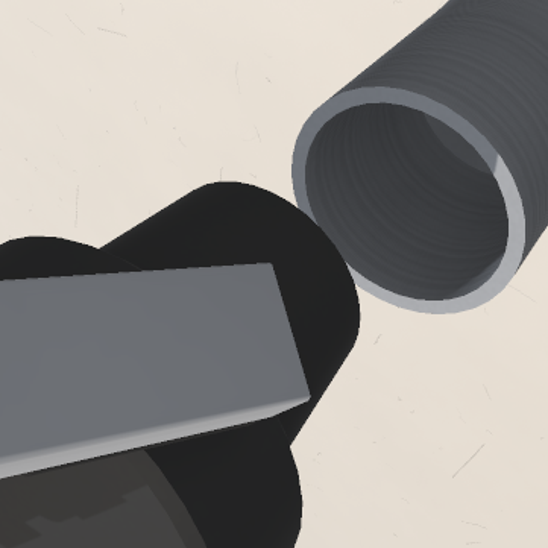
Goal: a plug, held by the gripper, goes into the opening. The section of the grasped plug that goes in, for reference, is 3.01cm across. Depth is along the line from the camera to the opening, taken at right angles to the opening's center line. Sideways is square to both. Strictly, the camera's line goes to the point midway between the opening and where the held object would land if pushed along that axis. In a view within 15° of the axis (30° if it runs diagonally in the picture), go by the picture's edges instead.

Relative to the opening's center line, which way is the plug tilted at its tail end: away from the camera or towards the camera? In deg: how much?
towards, 1°

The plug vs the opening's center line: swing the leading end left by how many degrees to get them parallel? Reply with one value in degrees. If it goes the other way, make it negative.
0

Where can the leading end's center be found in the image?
(259, 282)

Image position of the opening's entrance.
(401, 205)

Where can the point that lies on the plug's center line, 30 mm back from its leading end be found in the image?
(90, 449)

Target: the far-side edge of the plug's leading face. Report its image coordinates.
(212, 333)

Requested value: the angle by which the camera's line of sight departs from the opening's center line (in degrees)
41°

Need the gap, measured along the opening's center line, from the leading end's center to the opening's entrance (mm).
27.2 mm

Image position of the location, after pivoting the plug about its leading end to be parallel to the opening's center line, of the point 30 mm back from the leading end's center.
(88, 449)

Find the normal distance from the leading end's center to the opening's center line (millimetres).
6.2 mm
